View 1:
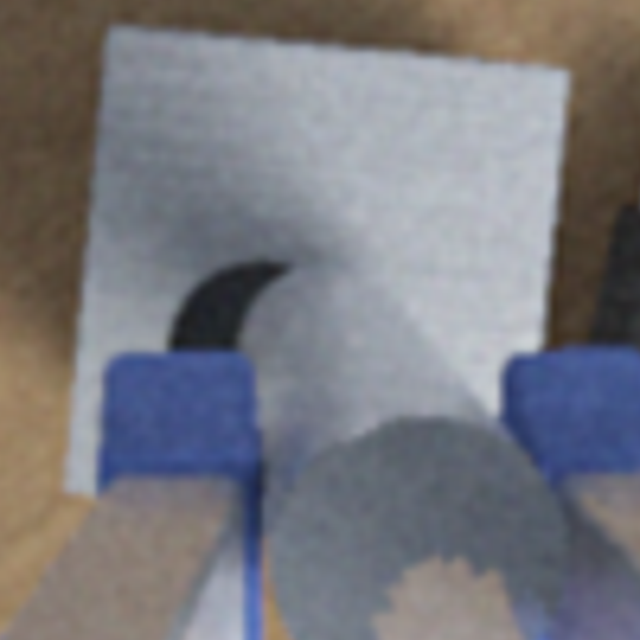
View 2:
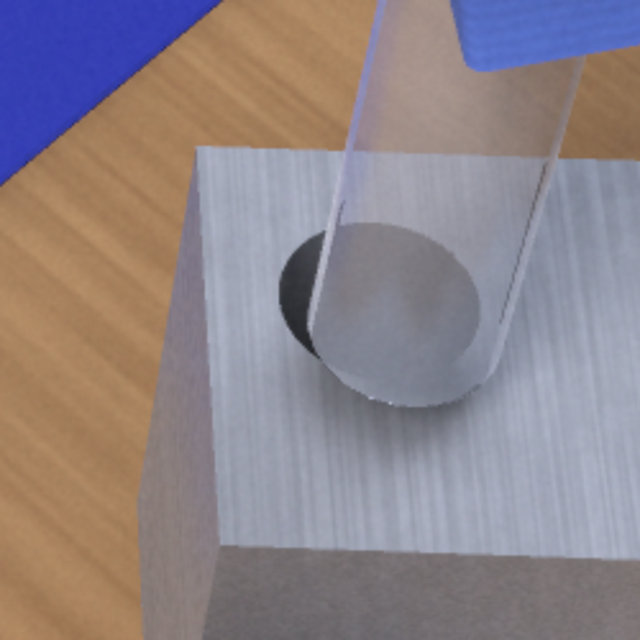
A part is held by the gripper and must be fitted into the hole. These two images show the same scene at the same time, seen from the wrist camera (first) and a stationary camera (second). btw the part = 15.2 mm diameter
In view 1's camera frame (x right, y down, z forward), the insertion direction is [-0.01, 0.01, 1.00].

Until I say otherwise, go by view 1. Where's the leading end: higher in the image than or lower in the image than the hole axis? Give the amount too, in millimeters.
Higher, 0.5 mm
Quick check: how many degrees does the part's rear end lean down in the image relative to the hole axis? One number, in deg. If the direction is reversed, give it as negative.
-0.7
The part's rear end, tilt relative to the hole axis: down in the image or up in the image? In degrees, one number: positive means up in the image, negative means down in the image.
0.7
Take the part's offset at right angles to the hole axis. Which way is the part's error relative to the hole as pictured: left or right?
Right
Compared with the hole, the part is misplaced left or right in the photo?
Right
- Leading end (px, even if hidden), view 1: (328, 350)
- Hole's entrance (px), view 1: (259, 352)
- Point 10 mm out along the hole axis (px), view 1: (264, 370)
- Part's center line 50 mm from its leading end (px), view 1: (374, 457)
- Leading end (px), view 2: (403, 337)
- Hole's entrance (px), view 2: (379, 300)
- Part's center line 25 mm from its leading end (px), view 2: (456, 127)
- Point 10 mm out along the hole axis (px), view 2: (397, 221)
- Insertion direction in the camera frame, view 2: [-0.01, 0.64, 0.77]
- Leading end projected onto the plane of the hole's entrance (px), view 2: (398, 357)
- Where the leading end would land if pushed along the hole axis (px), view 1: (325, 346)
